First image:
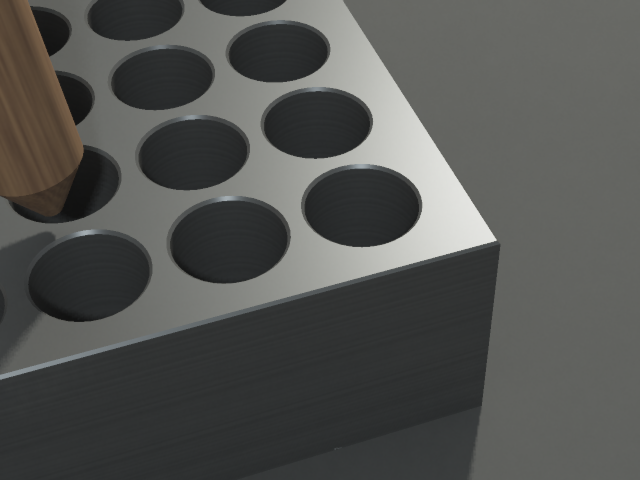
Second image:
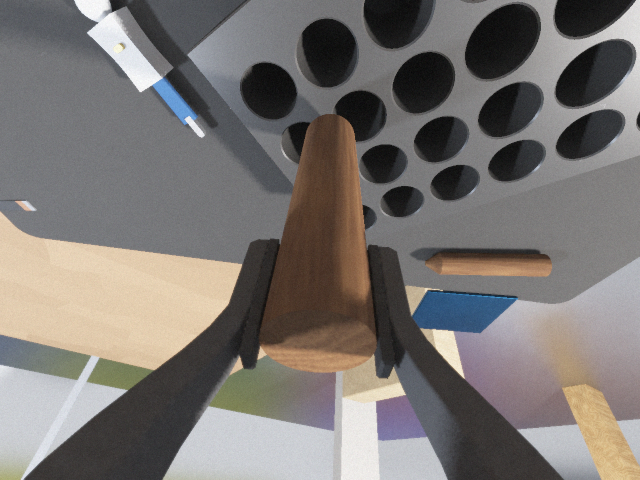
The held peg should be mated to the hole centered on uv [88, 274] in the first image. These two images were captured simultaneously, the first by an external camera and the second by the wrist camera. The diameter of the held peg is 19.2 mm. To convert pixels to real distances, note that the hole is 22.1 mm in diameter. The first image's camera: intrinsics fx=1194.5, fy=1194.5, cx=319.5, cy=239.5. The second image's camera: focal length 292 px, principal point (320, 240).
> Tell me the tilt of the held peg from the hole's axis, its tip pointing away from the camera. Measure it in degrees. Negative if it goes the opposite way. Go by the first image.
-5.3

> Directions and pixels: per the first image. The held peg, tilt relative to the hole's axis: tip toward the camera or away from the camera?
toward

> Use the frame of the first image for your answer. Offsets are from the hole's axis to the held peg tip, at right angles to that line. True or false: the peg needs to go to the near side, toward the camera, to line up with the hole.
True

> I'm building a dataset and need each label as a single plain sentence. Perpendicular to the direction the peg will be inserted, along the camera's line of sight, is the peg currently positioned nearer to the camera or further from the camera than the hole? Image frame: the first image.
It is positioned further from the camera.

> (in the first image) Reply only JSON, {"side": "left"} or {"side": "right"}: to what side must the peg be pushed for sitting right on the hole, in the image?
{"side": "right"}

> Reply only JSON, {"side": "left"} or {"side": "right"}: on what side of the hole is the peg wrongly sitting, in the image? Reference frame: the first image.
{"side": "left"}

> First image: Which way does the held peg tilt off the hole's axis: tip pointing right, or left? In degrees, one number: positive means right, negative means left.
+7.0

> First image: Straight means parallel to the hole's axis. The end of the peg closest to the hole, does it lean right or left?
It leans right.
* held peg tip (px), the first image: (52, 209)
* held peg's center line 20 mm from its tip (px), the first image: (16, 125)
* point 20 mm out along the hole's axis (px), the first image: (69, 193)
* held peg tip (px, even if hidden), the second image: (330, 128)
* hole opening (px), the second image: (305, 145)
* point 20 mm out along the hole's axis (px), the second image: (300, 172)
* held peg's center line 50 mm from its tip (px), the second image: (326, 190)
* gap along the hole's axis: 3.7 mm
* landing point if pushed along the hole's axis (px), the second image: (331, 124)
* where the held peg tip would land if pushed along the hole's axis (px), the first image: (55, 223)
